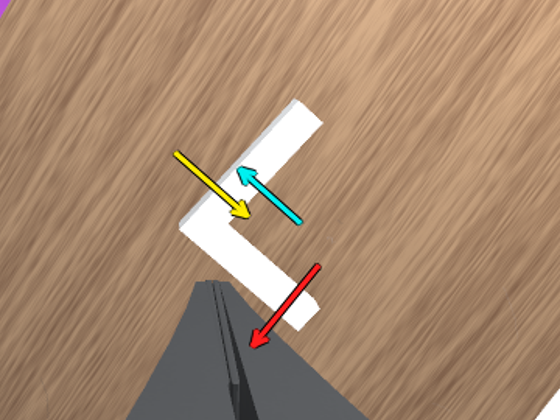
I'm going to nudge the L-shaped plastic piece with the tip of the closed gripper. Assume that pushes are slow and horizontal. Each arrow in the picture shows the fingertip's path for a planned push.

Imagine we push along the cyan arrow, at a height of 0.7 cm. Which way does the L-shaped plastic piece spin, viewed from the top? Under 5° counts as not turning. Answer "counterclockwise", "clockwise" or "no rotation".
counterclockwise
